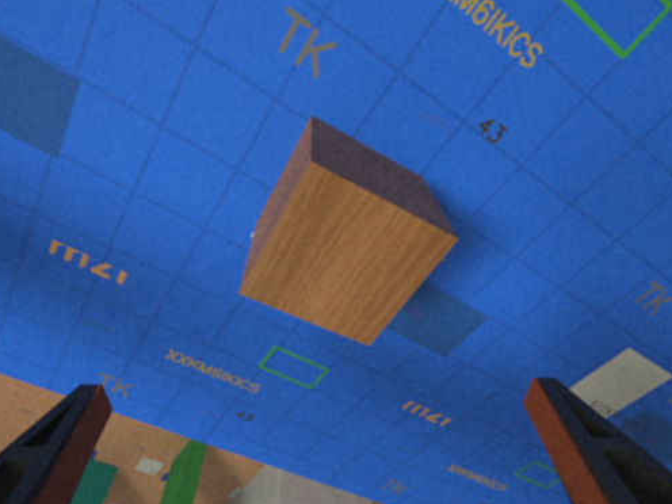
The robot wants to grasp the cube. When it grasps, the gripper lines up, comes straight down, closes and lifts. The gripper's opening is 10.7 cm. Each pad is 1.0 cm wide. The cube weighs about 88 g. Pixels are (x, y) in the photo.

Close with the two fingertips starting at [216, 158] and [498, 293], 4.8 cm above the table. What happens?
It's held firmly, and lifts cleanly.
